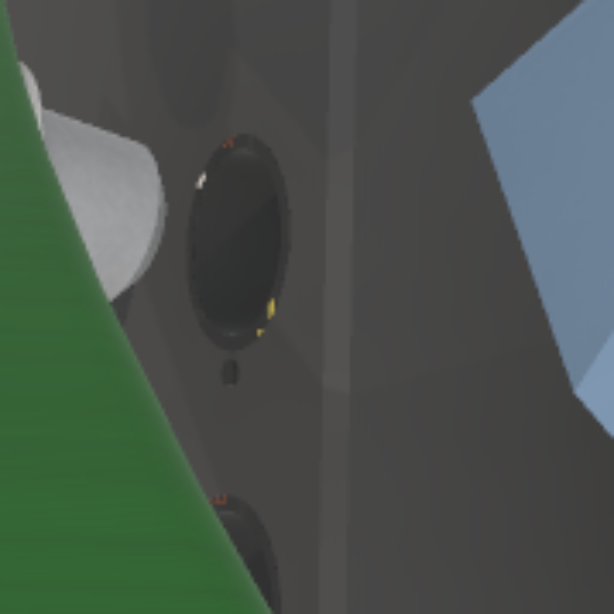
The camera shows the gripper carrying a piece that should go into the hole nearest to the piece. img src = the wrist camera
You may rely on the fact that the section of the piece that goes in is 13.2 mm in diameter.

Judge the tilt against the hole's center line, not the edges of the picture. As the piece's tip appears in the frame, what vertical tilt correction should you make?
Tip tilted up
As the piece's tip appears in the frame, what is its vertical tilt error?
Tip tilted down
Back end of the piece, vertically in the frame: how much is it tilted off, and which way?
12.3°, up
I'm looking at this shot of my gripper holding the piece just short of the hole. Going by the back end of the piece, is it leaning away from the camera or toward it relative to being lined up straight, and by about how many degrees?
Toward the camera, 6.3°
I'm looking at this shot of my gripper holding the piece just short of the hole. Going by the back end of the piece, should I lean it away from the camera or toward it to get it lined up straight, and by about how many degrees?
Away from the camera, 6.3°
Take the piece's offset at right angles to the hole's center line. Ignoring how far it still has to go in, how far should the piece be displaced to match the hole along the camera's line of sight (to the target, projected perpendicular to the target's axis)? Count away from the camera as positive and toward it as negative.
-4.9 mm
